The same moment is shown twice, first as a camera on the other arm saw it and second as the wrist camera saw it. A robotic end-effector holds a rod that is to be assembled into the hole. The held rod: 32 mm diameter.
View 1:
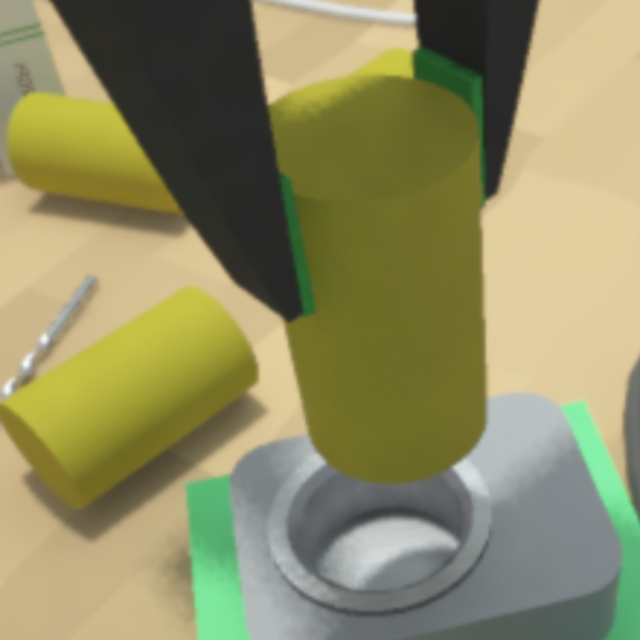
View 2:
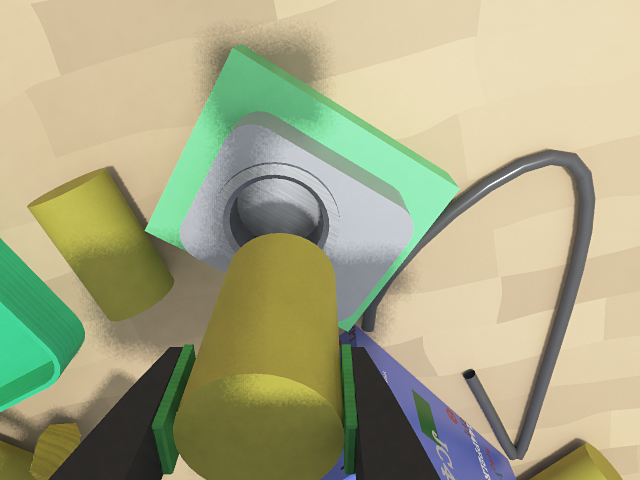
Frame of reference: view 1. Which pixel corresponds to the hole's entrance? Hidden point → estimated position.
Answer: [380, 515]

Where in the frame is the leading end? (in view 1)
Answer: [397, 414]

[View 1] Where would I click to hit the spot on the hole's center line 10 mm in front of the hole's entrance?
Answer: [375, 483]

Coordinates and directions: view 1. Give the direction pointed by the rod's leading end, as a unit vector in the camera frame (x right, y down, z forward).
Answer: [0.01, 0.67, 0.74]

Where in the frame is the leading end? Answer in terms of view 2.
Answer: [281, 281]

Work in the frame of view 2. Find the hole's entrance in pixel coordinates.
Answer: [276, 225]

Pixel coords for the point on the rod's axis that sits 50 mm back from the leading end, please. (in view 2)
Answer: [262, 414]

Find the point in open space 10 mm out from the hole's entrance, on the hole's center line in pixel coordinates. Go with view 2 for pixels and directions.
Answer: [273, 238]

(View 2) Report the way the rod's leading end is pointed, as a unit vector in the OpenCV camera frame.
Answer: [0.00, -0.44, 0.90]

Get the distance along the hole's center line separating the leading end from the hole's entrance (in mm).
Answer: 29.6 mm

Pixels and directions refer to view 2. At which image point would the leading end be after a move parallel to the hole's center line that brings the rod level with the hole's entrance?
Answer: [287, 237]

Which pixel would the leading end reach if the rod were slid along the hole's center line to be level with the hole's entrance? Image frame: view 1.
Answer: [411, 516]

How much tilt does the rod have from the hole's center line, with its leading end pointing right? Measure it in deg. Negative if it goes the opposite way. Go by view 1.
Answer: 0

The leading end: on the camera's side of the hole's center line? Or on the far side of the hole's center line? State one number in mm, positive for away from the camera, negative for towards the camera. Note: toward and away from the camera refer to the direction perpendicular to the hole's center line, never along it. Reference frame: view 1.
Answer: -1.5

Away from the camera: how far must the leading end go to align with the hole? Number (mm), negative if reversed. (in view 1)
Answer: 1.5
